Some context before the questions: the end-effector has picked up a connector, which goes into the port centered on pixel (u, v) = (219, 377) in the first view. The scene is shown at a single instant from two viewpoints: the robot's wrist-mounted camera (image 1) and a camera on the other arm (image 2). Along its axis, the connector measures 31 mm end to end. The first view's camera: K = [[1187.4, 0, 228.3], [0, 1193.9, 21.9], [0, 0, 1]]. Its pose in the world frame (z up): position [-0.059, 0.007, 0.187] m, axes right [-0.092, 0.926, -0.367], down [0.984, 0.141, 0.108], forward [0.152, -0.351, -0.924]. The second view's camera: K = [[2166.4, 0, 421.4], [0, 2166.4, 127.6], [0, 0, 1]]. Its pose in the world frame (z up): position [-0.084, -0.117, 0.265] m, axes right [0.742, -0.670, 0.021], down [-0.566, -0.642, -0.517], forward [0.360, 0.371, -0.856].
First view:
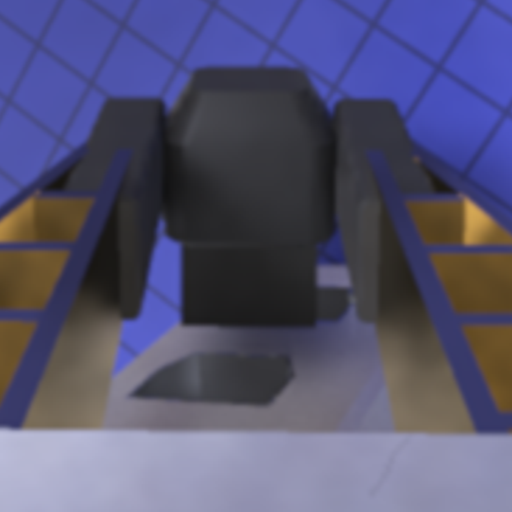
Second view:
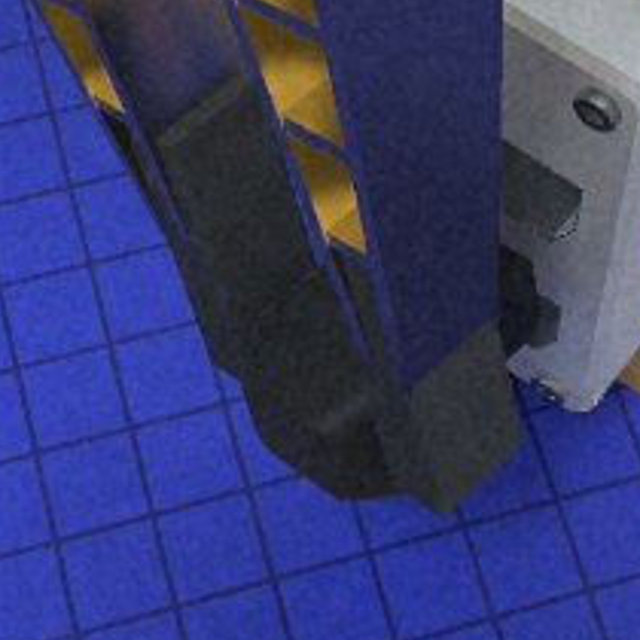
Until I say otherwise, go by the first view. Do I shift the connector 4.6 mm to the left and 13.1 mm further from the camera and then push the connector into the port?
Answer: No. That move goes the wrong way. Tilt the connector's rear end 5° to the left and 7° further from the camera, pivoting on its leading end. Twist it 20° clockwise, as seen from its rear end. Move the connector 4.6 mm to the left and 13.1 mm nearer to the camera. Then push it straight in.
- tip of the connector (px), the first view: (248, 303)
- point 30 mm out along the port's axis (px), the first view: (195, 133)
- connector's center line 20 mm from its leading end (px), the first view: (249, 158)
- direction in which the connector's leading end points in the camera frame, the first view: [0.00, 0.98, 0.20]
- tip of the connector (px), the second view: (486, 271)
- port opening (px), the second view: (508, 179)
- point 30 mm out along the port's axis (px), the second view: (342, 380)
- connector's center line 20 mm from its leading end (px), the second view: (363, 379)
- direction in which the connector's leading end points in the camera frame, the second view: [0.69, -0.56, 0.45]
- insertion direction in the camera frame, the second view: [0.59, -0.68, 0.43]
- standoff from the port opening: 4.5 mm
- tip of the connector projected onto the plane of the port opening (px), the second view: (508, 244)
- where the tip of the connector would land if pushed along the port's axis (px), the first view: (251, 336)
